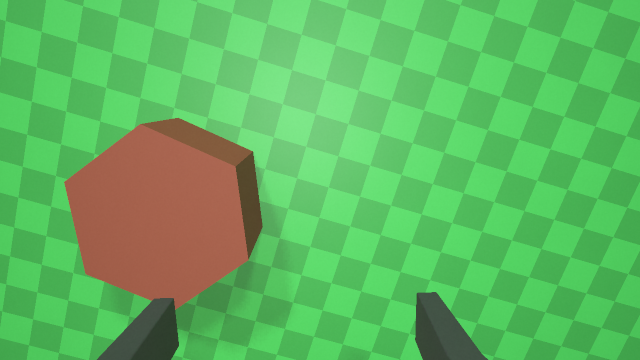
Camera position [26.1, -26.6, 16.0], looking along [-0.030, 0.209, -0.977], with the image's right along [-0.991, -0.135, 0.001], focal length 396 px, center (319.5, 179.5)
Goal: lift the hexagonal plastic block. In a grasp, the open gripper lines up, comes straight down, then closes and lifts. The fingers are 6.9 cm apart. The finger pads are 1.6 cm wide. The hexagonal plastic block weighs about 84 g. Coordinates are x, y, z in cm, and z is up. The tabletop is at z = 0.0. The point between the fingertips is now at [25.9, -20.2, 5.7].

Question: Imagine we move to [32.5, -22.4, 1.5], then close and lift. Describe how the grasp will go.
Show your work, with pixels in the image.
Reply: Open fingertips: [41, 185] and [225, 181]
Their height above the table: 1.5 cm
Way in: a finger hits the hexagonal plastic block at [210, 171].
Answer: A finger hits the hexagonal plastic block on the way in.

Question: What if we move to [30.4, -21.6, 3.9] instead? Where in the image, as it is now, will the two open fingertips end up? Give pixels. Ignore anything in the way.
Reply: [57, 236] and [271, 231]

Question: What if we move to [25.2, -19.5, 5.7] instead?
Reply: [198, 348] and [433, 343]
